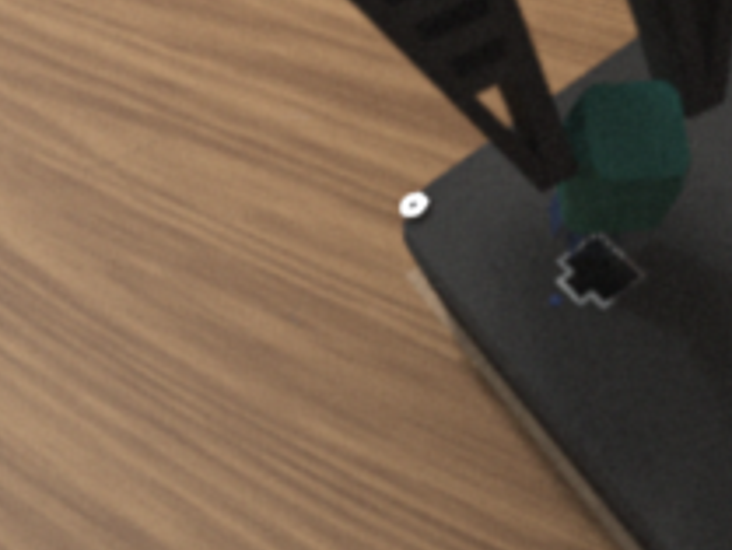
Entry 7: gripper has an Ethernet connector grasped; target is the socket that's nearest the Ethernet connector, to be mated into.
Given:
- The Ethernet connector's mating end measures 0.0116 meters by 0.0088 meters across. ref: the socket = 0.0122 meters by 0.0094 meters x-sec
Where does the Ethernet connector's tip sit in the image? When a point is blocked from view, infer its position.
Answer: [586, 221]

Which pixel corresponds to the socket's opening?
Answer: [601, 268]

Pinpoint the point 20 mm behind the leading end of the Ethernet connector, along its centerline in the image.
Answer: [615, 168]

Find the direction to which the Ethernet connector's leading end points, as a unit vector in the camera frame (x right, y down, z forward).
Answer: [-0.11, 0.39, 0.92]

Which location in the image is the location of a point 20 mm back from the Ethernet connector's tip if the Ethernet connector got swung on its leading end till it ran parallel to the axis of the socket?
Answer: [543, 129]

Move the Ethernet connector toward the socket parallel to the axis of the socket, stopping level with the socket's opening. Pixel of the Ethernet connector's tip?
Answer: [603, 258]

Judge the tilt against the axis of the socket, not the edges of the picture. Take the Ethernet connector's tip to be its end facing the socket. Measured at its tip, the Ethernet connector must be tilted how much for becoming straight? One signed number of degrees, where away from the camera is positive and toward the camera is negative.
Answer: -30°

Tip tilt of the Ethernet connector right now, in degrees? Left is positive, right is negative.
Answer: +19°

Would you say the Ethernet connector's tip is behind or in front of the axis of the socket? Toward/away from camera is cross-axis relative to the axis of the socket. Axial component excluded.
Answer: Behind

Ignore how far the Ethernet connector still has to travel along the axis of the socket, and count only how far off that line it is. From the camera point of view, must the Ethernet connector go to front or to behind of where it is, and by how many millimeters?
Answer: To front, 2 mm

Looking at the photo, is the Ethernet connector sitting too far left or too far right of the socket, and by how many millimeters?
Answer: Too far right, 1 mm

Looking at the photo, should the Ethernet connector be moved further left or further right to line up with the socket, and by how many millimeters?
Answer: Further left, 1 mm

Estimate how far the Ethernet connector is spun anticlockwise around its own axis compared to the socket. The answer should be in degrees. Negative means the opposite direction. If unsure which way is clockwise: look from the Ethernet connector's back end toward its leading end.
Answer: -27

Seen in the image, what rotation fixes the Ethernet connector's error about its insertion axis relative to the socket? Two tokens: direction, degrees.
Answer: anticlockwise 27

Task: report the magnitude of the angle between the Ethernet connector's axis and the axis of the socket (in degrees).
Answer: 35°
